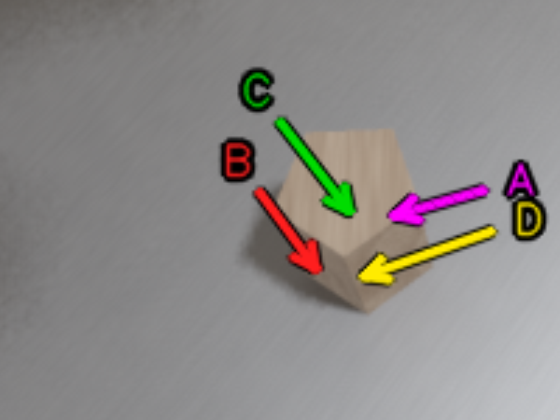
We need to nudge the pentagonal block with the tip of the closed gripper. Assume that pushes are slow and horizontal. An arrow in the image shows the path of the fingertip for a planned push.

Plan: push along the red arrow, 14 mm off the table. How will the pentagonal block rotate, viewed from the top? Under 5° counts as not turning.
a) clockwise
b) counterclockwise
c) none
b
